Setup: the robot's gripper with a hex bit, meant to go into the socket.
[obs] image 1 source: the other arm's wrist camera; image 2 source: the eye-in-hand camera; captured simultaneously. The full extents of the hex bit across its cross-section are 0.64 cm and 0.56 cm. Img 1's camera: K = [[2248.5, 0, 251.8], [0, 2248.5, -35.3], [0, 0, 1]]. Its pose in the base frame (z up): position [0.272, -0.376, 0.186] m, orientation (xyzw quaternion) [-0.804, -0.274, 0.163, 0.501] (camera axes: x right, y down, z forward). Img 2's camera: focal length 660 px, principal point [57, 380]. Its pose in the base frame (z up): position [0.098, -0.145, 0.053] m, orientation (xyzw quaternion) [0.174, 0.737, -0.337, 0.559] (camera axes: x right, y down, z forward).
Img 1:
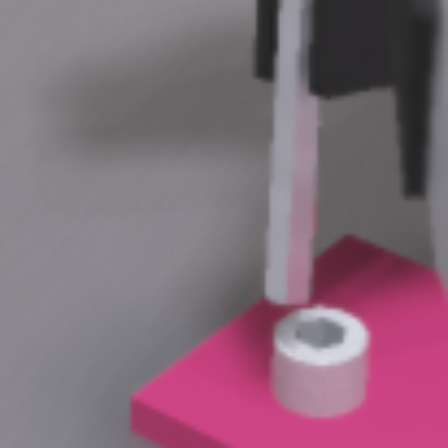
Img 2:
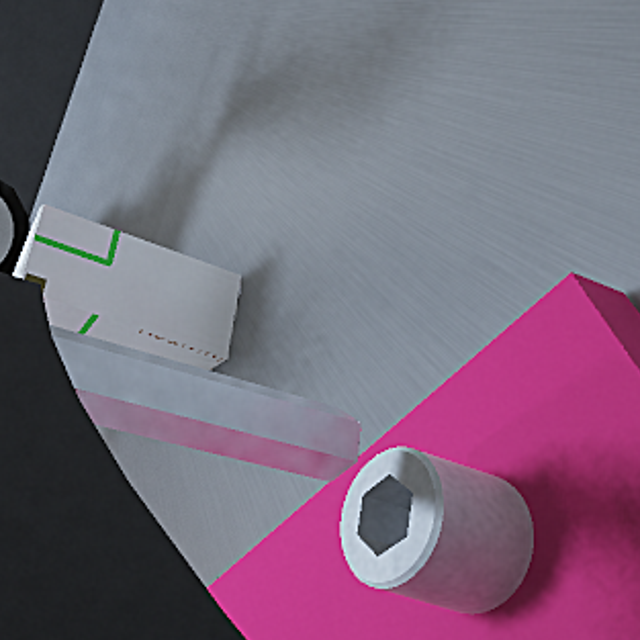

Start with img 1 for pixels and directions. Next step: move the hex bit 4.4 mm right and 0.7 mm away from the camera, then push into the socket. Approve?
Not yet. Tilt the hex bit's rear end 9 deg towards the camera, pivoting on its tip. Then make that move, and guide it straight in.
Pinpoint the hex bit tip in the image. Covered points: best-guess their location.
[288, 296]
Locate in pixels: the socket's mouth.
[320, 333]
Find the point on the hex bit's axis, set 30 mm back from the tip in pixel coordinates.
[299, 76]
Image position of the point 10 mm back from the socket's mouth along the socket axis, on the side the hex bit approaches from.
[322, 268]
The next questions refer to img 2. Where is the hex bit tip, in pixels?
[337, 445]
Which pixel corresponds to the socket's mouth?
[383, 514]
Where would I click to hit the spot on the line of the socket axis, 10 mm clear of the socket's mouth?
[279, 481]
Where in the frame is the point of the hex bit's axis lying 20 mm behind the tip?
[124, 388]
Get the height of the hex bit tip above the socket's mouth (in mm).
6.1 mm
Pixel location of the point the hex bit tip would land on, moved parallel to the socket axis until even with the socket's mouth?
[400, 465]
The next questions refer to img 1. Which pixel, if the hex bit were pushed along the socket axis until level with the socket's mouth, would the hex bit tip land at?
[287, 335]
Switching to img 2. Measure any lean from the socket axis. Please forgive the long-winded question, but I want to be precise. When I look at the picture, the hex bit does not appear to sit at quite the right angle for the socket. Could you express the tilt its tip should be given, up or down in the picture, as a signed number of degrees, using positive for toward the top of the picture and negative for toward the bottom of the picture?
-3°
